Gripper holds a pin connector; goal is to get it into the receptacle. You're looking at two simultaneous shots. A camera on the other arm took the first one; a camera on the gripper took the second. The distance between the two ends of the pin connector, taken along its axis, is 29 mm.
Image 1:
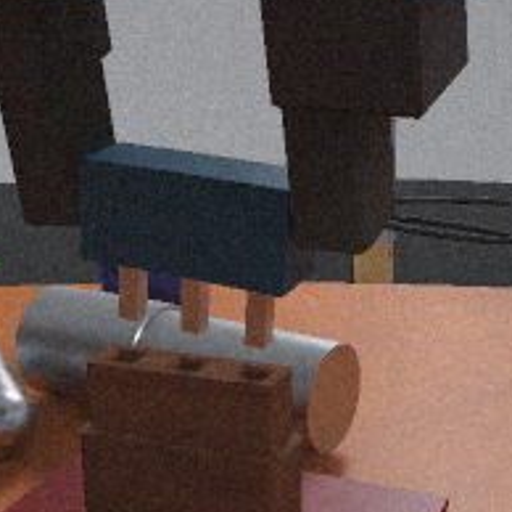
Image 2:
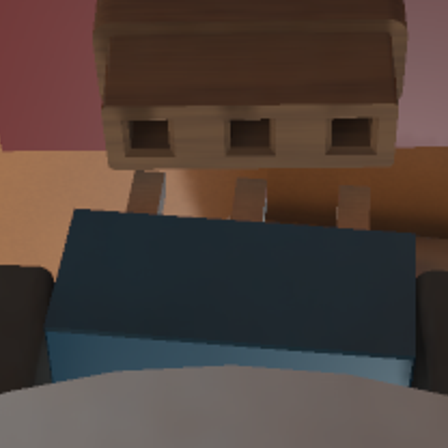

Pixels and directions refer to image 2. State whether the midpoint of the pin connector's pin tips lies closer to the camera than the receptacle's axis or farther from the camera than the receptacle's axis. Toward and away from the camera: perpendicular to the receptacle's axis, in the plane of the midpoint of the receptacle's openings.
Farther
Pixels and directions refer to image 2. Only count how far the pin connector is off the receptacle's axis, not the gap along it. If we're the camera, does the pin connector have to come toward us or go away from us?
toward us
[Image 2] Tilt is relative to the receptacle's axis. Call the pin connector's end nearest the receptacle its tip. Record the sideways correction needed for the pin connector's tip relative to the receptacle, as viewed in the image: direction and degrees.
Left, 5°
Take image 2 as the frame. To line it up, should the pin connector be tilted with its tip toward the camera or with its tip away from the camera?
Tilt it 4° with its tip toward the camera.
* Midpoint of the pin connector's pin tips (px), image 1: (194,329)
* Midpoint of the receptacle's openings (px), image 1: (187,363)
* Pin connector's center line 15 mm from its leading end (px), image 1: (196,246)
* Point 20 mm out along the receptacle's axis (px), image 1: (184,250)
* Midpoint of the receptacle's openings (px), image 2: (250,137)
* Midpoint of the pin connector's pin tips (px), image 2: (251,189)
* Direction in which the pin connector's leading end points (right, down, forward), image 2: [0.09, -0.71, 0.70]
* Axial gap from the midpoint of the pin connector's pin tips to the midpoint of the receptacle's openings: 5 mm
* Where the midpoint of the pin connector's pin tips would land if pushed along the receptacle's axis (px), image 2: (251,158)
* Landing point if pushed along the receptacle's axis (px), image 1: (195,357)
